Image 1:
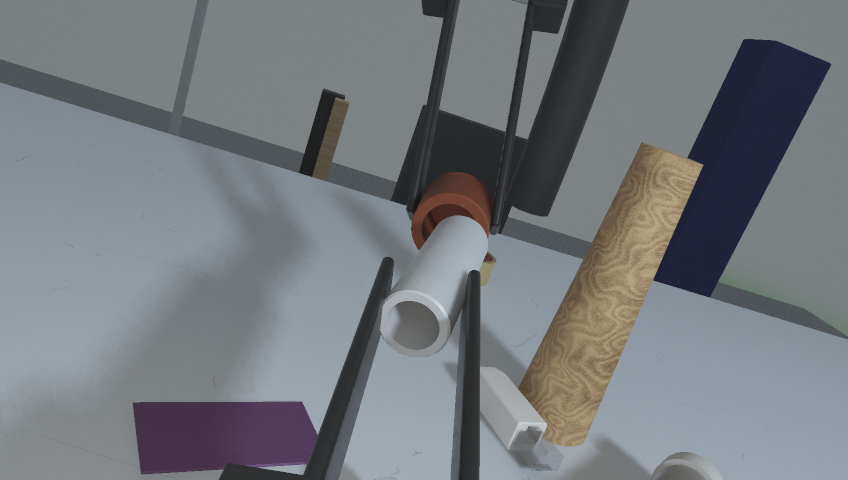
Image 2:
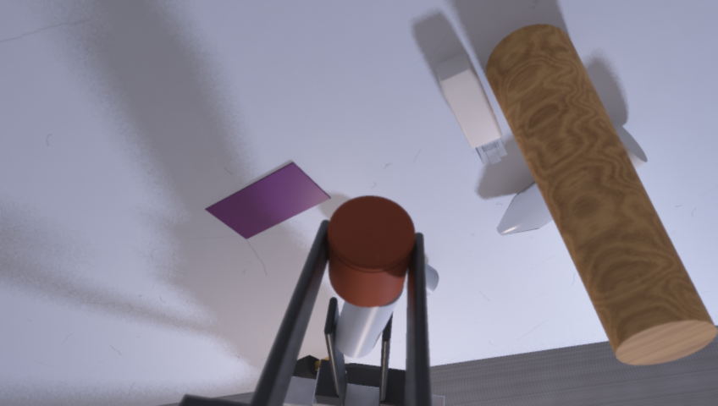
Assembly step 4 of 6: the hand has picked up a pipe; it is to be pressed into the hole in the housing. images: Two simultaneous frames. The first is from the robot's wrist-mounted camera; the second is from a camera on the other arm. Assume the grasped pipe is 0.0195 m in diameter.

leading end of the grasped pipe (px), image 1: (459, 242)
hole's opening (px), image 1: (449, 230)
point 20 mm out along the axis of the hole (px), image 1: (442, 252)
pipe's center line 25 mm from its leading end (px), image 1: (443, 271)
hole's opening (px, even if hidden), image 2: (367, 272)
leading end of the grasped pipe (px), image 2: (378, 282)
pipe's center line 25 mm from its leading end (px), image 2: (367, 308)
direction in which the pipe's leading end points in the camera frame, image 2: [0.15, -0.55, -0.82]
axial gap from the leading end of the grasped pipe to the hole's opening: 7.6 mm
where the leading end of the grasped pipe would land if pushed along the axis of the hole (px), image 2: (379, 272)
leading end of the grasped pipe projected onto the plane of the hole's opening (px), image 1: (461, 234)
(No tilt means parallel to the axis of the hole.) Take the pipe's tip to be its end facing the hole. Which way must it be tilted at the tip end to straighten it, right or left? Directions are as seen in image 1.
left
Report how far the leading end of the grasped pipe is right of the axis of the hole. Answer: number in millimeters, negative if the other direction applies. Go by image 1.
4.5
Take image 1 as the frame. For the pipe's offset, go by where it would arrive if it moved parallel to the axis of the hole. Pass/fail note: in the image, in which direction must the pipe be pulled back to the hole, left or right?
Left
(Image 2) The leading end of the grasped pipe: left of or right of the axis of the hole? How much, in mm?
right, 4.5 mm
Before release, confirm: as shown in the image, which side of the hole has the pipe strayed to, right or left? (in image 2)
Right
